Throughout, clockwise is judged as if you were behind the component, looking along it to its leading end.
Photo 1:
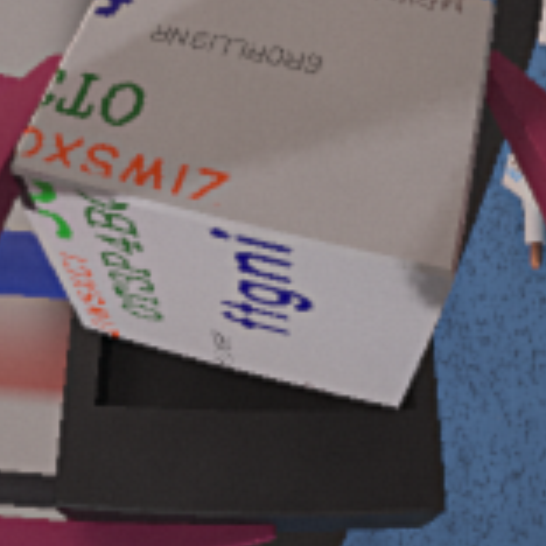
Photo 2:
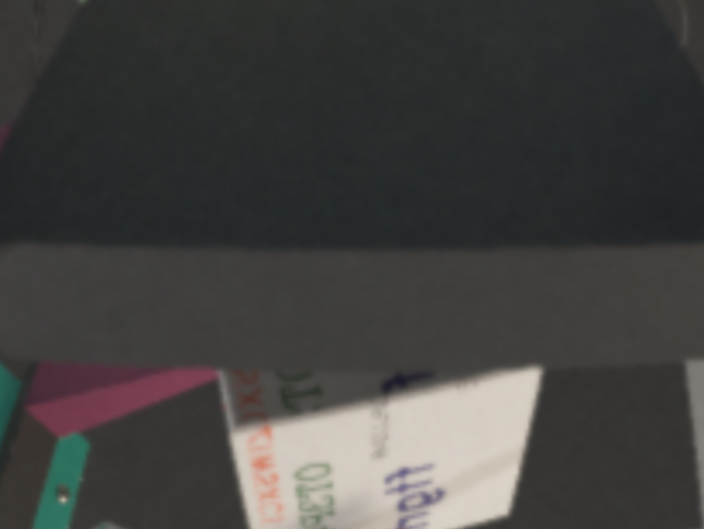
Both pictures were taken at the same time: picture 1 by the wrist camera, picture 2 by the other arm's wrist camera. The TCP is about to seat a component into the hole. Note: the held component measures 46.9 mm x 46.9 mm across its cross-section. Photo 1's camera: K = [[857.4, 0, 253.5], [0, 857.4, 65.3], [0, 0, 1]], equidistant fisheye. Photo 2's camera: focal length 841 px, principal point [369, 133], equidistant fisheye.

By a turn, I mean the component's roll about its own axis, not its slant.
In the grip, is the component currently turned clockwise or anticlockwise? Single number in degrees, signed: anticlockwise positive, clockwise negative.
-15.4
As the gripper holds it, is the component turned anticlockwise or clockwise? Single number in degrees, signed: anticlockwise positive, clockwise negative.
-15.4
